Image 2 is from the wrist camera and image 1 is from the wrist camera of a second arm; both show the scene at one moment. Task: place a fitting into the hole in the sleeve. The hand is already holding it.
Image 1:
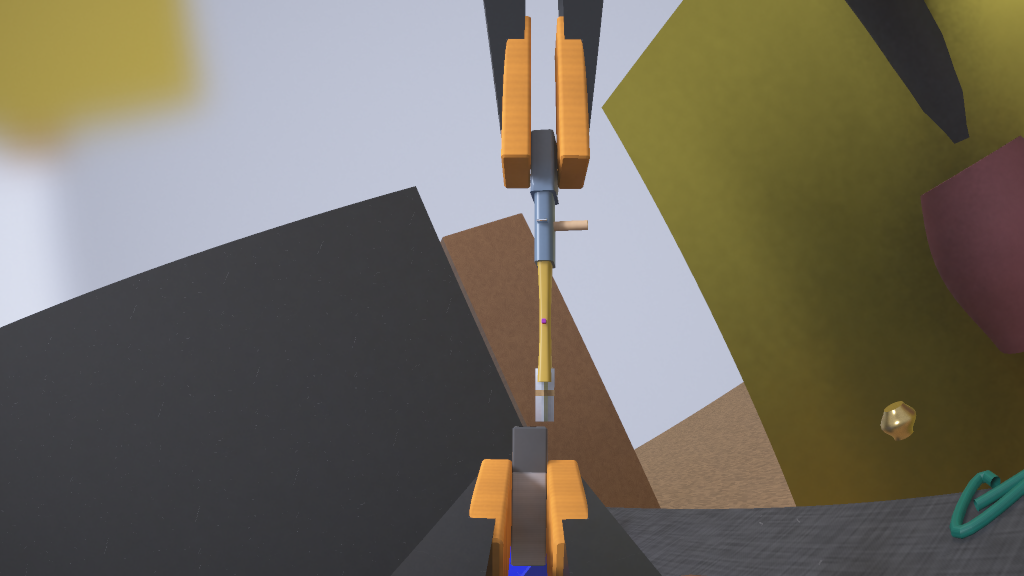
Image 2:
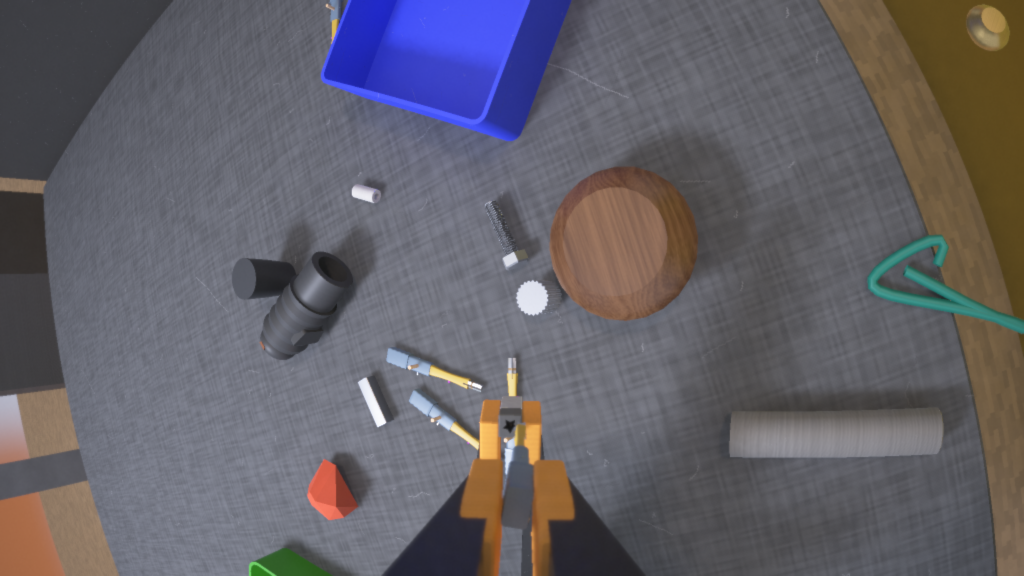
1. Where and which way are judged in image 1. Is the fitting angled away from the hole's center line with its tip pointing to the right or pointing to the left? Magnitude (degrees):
0 degrees

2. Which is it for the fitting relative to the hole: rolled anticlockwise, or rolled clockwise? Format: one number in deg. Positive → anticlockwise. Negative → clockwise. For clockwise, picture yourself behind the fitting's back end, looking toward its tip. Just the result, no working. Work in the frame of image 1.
-8

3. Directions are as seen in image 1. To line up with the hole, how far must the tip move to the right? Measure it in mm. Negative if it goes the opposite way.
-3.3

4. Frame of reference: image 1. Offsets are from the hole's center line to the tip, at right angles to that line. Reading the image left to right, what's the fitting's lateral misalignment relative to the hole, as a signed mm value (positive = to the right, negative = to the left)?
+3.3 mm

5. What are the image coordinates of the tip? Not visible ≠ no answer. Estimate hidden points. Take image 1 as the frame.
(545, 421)

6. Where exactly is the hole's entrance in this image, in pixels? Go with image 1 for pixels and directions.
(530, 426)

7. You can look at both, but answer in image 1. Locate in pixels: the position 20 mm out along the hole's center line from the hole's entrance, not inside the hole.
(530, 335)

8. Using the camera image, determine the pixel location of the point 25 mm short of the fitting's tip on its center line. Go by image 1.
(545, 308)

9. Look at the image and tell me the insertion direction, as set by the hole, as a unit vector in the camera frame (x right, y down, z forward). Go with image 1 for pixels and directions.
[-0.01, 0.98, -0.22]

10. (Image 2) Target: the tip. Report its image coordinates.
(520, 426)

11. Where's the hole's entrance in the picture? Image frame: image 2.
(510, 426)

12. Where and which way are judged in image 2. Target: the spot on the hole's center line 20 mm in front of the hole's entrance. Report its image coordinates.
(508, 443)

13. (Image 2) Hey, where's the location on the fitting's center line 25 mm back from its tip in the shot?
(519, 449)

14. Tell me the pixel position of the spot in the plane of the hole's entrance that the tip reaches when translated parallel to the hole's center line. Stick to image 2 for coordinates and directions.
(520, 425)

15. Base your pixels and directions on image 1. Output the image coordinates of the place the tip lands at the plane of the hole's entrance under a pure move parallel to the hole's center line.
(545, 426)

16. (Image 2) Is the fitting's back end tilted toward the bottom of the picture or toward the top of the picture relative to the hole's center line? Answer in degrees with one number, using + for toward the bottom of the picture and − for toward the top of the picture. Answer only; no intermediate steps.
0

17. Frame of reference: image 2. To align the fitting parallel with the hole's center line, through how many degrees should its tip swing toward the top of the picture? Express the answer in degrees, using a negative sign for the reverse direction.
0
